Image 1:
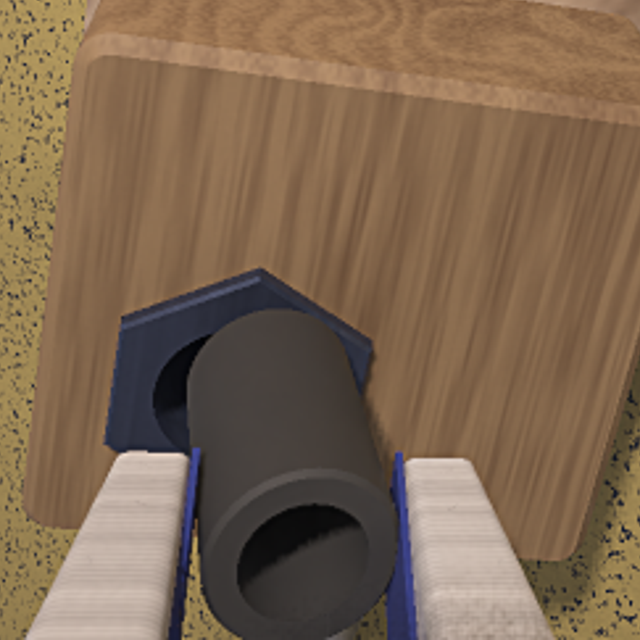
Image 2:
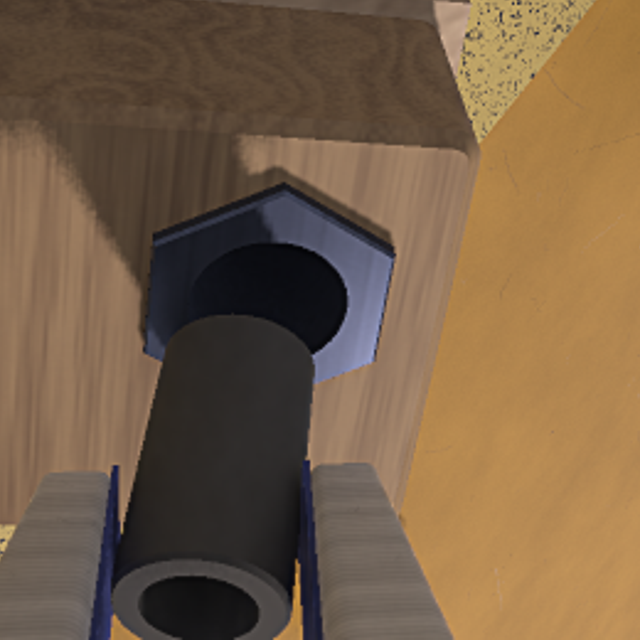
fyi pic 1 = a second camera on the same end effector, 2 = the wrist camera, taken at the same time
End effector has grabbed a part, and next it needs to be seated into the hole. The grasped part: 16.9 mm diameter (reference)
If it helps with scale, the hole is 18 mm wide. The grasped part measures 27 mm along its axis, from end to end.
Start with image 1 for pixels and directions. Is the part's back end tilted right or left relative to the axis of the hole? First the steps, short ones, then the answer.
Tip at x=269, y=383
20 mm back along its center line: x=293, y=510
If it were straight, that would be at x=261, y=537
The difference has a component of 30.7 px right
At about 11.39 px/mm, that's 30.7 / 11.39 = 2.7 mm
Its back end leans asin(2.7 / 20) = 8° that way, so its tip points left
Answer: right

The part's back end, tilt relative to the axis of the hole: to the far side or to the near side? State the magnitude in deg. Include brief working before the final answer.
If it were straight, the part would be seen about 40° from end-on
It's seen about 33° from end-on
Its back end leans 40 - 33 = 7° to the near side, so its tip points to the far side
Answer: near side, 7 degrees

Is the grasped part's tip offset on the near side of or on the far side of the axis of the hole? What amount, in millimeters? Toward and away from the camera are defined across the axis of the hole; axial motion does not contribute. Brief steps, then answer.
Image 1: tip at x=269, y=383, hole at x=237, y=399
Image 2: tip at x=239, y=366, hole at x=268, y=306
Let g be the gap along the axis, d the offset away from image 1's camera, and s the offset to the right in image 1
s ≈ 3.2 mm
In image 1 it looks -1.6 mm out along the axis: 0.65 g + 0.76 d - 0.01 s = -1.6
In image 2 it looks 6.2 mm out along the axis: 0.66 g - 0.75 d - 0.04 s = 6.2
Solving: g = 3.7 mm, d = -5.2 mm
Answer: near side, 5.2 mm
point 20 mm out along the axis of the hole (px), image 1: x=224, y=549
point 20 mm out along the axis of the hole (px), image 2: x=273, y=449
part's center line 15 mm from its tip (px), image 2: x=218, y=491
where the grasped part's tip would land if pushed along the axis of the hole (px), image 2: x=239, y=343
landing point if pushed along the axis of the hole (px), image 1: x=270, y=360
